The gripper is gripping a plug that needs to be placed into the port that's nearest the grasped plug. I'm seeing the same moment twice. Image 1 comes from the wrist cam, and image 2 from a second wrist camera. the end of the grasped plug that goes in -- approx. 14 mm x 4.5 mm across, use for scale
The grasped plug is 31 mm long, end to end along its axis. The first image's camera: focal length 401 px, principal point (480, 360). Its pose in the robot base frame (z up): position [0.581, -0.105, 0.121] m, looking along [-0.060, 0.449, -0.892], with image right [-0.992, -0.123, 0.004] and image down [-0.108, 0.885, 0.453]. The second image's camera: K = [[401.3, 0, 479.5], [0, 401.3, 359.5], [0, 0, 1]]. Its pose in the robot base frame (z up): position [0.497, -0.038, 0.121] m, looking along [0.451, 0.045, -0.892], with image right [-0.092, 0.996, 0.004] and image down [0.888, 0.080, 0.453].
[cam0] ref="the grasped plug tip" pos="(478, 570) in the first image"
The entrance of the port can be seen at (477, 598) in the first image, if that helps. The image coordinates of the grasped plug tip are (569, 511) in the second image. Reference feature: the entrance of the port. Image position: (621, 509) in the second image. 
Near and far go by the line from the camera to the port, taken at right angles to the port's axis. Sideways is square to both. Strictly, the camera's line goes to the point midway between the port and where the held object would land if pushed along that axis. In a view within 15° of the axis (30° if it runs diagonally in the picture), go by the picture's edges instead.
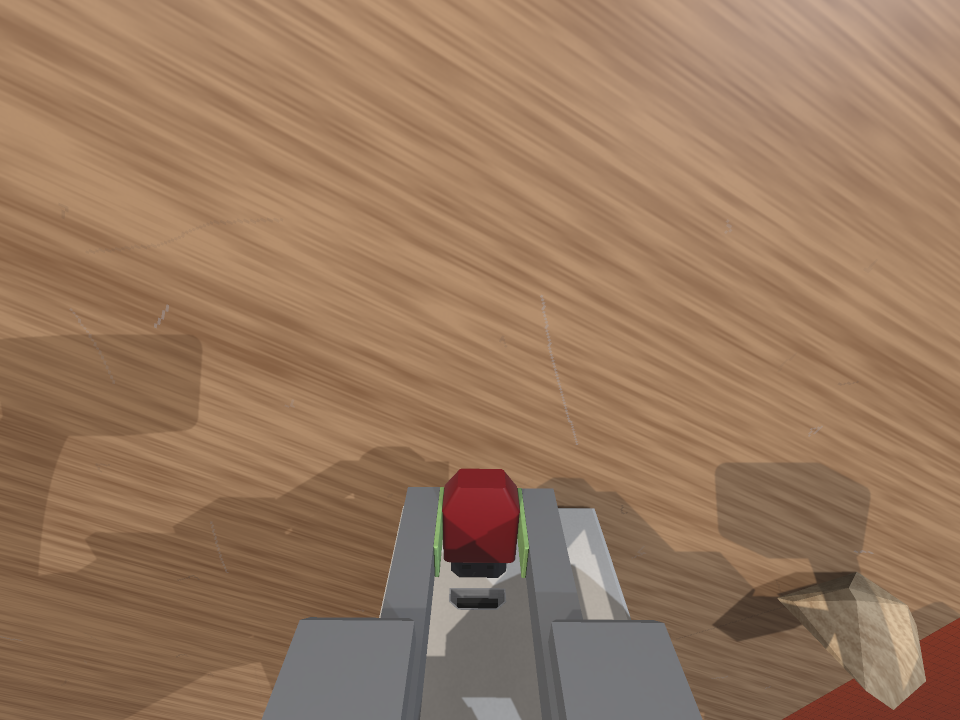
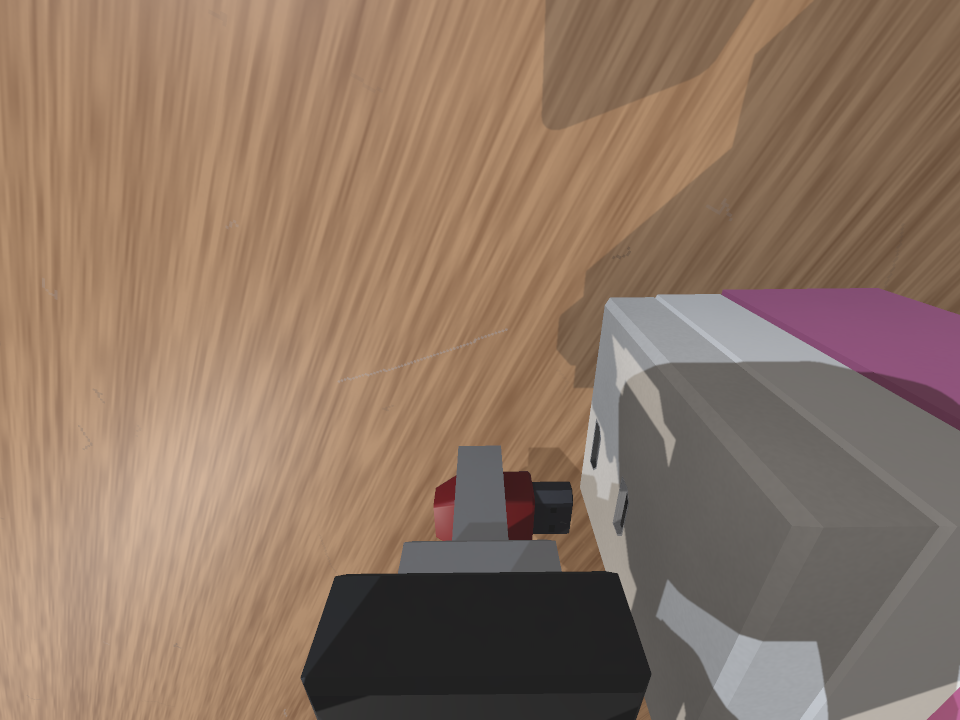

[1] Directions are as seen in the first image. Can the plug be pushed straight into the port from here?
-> Yes. It's lined up and straight, so guide it straight in.
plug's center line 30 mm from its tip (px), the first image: (481, 482)
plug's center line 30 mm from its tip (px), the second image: (440, 512)
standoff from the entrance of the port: 12.2 mm
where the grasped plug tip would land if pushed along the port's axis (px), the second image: (621, 510)
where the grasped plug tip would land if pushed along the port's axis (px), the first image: (477, 599)
